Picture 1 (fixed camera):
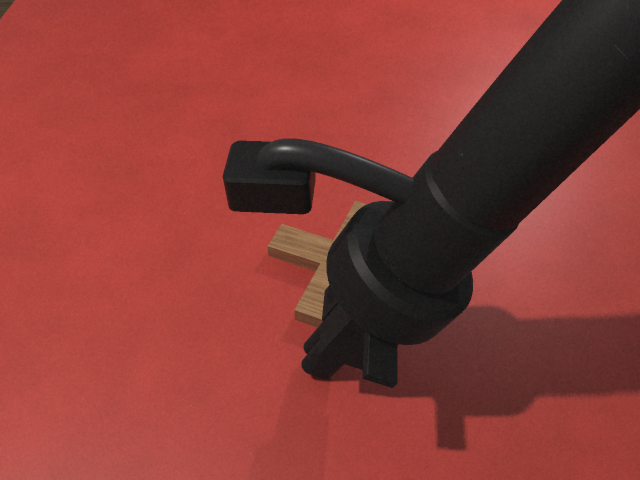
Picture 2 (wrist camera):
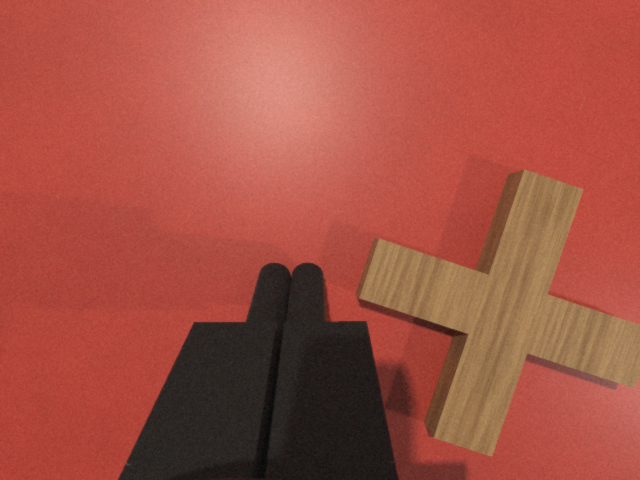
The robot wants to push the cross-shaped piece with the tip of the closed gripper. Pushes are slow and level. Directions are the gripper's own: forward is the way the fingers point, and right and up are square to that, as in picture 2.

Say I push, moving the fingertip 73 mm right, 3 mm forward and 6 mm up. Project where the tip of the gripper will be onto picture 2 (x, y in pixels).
(472, 267)

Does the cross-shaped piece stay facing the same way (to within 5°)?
No.

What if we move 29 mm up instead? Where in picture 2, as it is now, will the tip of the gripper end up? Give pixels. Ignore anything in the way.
(289, 219)

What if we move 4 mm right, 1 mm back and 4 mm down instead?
(303, 293)

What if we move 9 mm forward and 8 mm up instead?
(292, 257)
